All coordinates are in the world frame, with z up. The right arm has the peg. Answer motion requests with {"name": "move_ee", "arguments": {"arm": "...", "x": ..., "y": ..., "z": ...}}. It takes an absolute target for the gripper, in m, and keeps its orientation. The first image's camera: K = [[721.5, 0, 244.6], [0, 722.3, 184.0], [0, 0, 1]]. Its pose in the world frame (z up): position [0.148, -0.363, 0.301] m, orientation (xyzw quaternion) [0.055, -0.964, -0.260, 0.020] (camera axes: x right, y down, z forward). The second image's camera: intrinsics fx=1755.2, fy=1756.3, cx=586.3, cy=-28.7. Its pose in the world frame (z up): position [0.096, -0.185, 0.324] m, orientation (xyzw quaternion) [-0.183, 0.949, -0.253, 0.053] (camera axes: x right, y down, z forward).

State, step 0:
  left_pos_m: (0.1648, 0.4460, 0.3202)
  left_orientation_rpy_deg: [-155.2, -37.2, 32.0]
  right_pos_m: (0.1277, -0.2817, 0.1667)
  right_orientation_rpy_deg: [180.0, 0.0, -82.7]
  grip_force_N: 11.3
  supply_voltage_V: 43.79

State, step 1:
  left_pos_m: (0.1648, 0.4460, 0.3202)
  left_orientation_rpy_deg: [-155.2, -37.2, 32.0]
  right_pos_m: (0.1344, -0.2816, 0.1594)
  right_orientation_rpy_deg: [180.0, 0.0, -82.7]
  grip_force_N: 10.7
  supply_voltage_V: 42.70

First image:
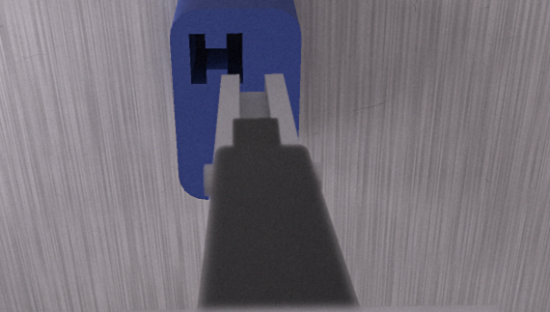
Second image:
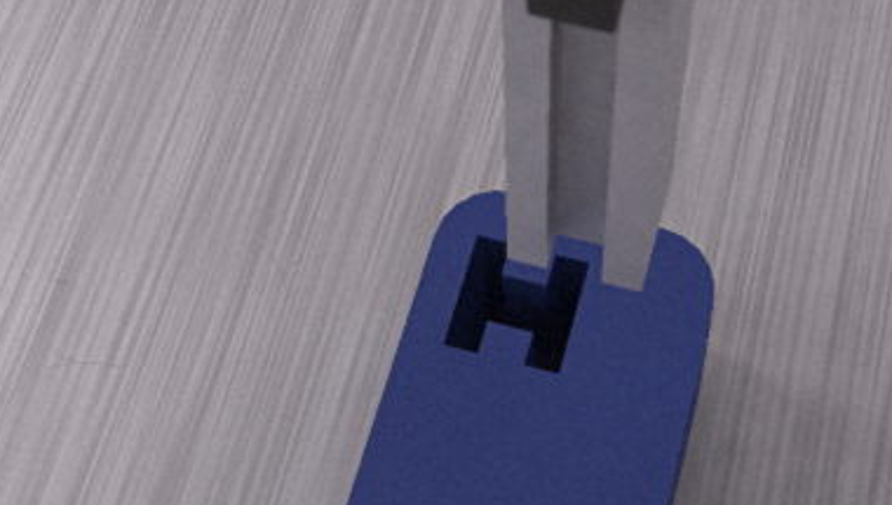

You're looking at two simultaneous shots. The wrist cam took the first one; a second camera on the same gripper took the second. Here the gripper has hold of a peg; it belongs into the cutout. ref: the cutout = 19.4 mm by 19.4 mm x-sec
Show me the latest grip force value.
10.7 N
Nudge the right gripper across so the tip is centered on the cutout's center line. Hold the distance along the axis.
{"name": "move_ee", "arguments": {"arm": "right", "x": 0.1467, "y": -0.2793, "z": 0.1594}}
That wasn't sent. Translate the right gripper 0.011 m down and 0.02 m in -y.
{"name": "move_ee", "arguments": {"arm": "right", "x": 0.1344, "y": -0.3016, "z": 0.1484}}
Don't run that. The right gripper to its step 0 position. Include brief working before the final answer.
Now at (0.1344, -0.2816, 0.1594)
Move by (-0.0067, -0.0001, 0.0073)
x: 0.1344 - 0.0067 = 0.1277
y: -0.2816 - 0.0001 = -0.2817
z: 0.1594 + 0.0073 = 0.1667
=> {"name": "move_ee", "arguments": {"arm": "right", "x": 0.1277, "y": -0.2817, "z": 0.1667}}
